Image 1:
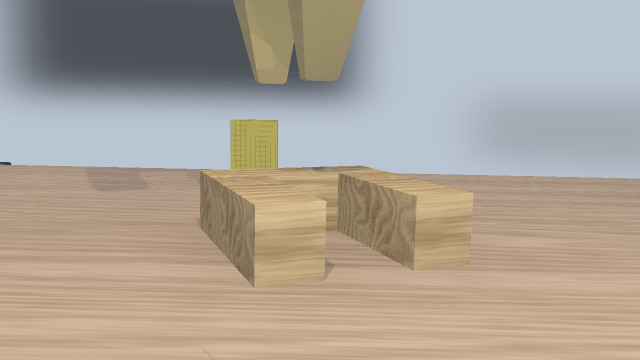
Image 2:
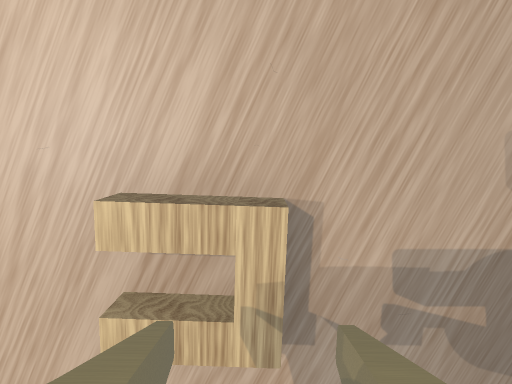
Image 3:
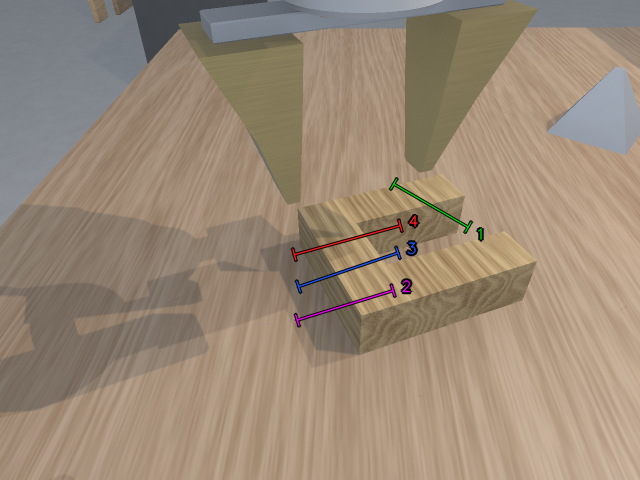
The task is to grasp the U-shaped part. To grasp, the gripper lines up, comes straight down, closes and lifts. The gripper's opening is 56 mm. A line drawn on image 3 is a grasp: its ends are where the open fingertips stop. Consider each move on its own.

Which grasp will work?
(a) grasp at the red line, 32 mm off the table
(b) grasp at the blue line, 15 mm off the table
(b)
